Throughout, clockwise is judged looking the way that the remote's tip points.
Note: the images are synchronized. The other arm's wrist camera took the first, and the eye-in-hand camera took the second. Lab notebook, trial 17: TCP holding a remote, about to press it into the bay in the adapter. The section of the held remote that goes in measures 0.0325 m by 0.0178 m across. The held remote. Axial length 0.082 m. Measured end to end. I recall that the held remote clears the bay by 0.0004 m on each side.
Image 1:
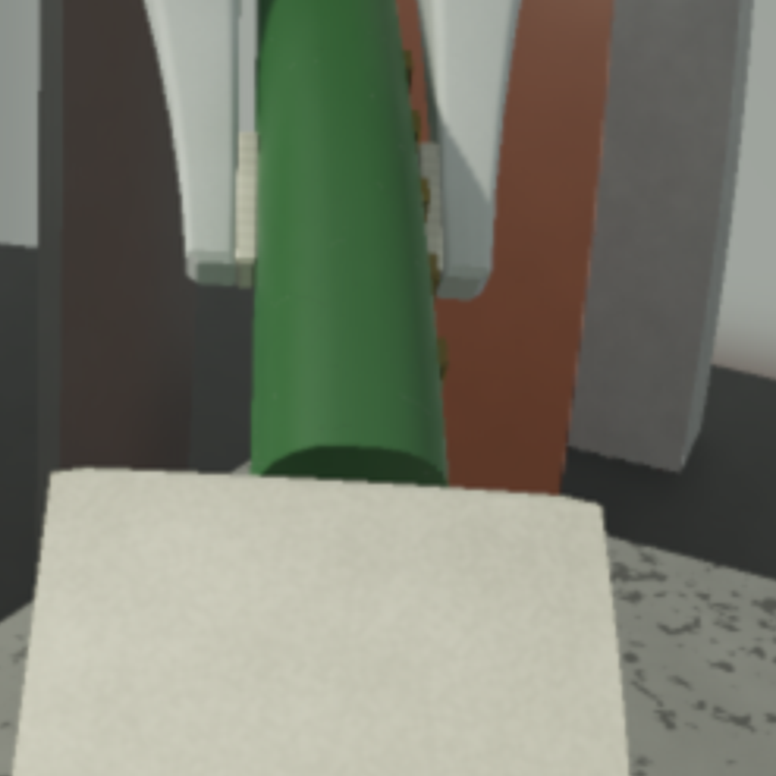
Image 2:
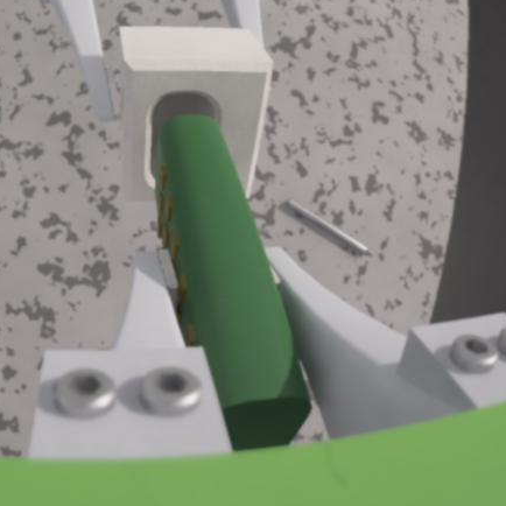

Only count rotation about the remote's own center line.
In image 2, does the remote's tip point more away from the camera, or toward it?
Away
